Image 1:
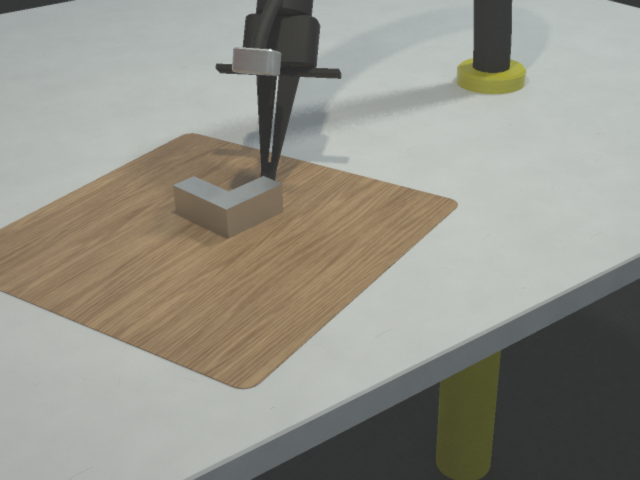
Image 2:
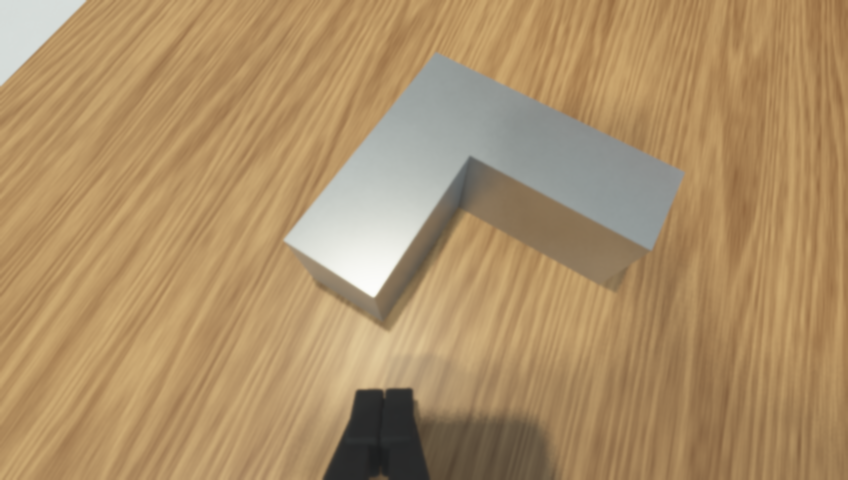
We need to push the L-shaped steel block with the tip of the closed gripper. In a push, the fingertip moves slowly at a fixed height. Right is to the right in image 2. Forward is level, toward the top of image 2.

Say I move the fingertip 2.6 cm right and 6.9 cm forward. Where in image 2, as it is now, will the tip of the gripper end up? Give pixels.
(475, 165)

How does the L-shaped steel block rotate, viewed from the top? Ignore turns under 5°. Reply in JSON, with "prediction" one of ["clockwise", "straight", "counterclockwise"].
{"prediction": "straight"}

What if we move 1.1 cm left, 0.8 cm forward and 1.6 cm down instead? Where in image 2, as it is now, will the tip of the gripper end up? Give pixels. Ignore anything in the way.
(352, 375)

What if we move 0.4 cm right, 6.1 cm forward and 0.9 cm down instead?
(407, 201)
